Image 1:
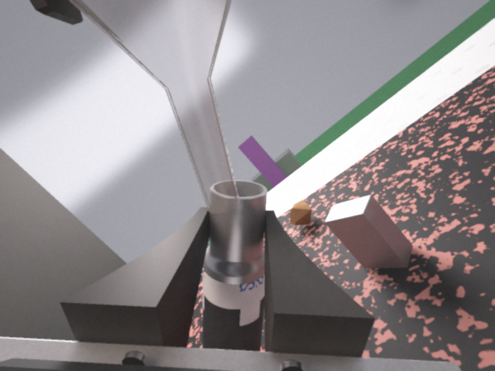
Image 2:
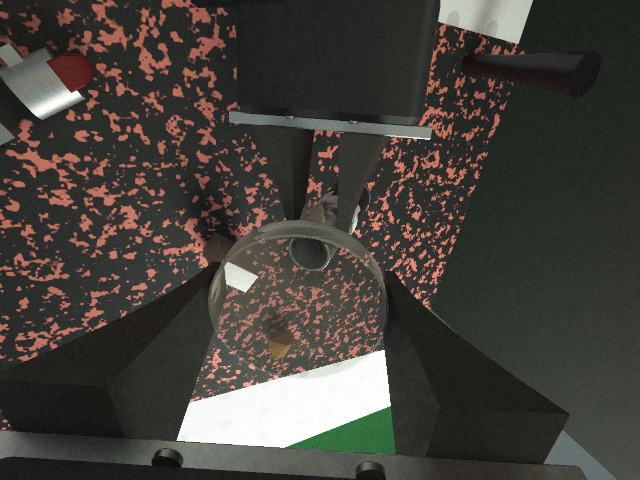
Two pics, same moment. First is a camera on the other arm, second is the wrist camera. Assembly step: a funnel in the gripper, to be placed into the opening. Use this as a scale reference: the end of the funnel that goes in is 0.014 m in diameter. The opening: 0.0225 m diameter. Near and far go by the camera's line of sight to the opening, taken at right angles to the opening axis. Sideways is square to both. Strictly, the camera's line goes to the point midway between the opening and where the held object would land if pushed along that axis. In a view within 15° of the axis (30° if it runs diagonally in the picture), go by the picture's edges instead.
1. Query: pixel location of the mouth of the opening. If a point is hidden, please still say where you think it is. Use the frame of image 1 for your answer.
(239, 188)
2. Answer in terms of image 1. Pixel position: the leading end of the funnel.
(224, 205)
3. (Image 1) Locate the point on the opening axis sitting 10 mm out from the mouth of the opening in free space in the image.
(240, 166)
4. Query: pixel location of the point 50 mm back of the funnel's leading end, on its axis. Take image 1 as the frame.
(178, 50)
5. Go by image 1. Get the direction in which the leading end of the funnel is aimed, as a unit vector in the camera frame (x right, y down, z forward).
[0.24, 0.92, 0.31]
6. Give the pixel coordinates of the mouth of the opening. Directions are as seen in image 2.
(308, 252)
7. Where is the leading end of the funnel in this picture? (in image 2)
(313, 211)
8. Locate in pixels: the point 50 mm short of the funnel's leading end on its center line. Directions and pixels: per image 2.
(306, 259)
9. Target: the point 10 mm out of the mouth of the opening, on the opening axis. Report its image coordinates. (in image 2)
(302, 261)
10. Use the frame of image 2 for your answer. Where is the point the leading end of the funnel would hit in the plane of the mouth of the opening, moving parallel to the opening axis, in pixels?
(315, 209)
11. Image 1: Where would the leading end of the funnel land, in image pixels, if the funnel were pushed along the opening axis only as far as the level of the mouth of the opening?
(223, 211)
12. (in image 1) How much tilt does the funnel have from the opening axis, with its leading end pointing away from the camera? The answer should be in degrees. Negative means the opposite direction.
0
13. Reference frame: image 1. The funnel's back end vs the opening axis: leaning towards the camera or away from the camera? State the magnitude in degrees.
0 degrees
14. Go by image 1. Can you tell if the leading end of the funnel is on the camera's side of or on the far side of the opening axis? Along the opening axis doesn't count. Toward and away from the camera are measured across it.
camera's side
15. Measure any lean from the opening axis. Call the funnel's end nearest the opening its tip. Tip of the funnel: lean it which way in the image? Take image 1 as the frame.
Left
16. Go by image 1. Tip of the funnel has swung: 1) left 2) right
2
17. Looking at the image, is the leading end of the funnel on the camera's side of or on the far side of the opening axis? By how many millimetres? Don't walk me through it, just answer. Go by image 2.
camera's side, 24.5 mm
